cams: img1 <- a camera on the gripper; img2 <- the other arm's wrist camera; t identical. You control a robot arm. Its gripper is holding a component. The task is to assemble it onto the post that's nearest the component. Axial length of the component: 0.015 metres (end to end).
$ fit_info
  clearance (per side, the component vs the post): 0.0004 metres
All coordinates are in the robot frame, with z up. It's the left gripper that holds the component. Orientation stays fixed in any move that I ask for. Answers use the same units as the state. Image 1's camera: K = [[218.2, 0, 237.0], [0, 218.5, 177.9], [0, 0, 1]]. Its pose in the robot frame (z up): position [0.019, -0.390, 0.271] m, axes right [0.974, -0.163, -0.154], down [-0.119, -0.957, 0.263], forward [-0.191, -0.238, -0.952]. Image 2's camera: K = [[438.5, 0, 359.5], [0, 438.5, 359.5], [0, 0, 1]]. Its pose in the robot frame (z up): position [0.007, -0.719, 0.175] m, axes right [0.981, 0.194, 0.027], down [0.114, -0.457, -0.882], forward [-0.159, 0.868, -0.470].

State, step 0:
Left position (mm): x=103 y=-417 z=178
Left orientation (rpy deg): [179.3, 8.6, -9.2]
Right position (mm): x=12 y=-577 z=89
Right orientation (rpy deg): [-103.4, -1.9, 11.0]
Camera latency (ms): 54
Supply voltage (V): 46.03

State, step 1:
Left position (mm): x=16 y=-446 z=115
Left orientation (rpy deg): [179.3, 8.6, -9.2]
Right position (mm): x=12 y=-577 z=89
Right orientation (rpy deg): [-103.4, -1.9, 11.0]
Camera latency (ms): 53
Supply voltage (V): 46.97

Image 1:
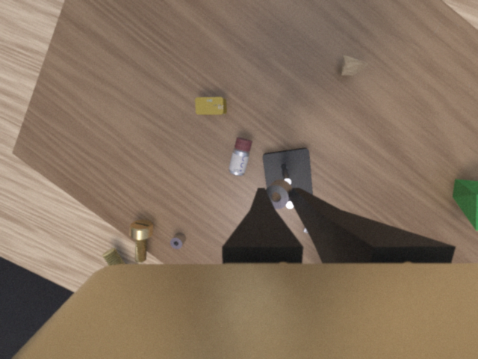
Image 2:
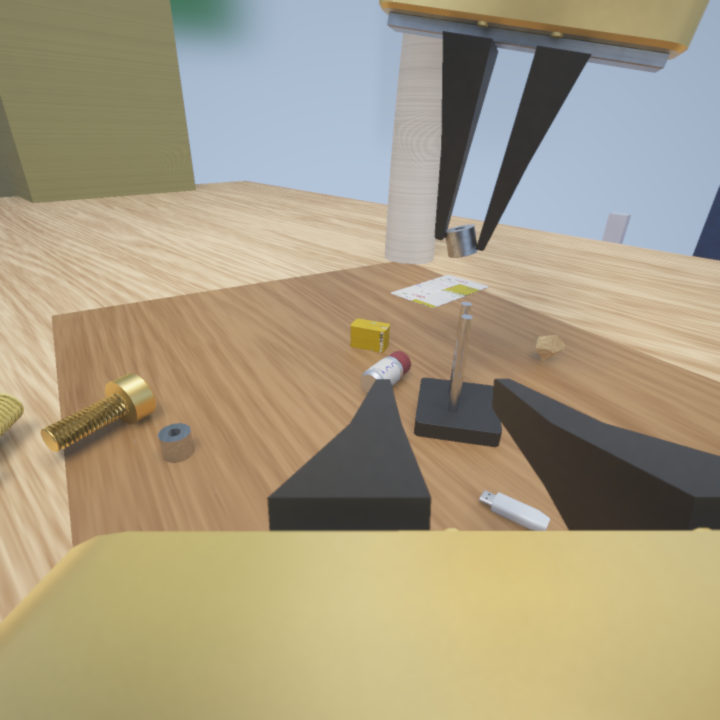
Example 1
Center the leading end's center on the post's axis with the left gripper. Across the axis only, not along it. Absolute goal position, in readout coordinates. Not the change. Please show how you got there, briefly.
Now at x=16 y=-446 z=115
Move by x=6 y=-3 z=0
x: 16 + 6 = 22
y: -446 - 3 = -449
z: 115 + 0 = 115
=> x=22 y=-449 z=115

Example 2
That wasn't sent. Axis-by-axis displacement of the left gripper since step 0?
x=-87 y=-29 z=-63

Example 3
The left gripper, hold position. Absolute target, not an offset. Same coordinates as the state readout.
x=16 y=-446 z=115
